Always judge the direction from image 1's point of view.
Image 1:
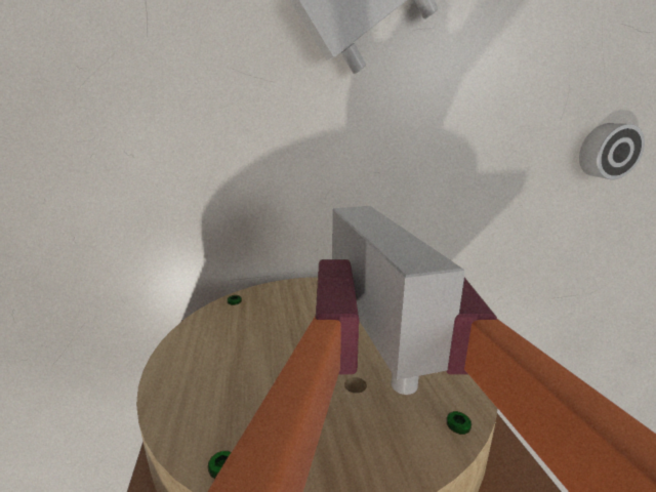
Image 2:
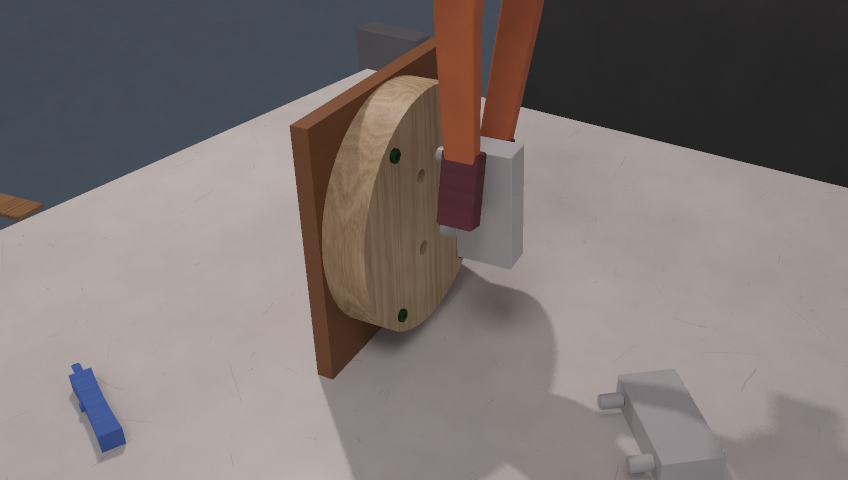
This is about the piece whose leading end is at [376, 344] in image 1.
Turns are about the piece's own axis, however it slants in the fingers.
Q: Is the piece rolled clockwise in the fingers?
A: no
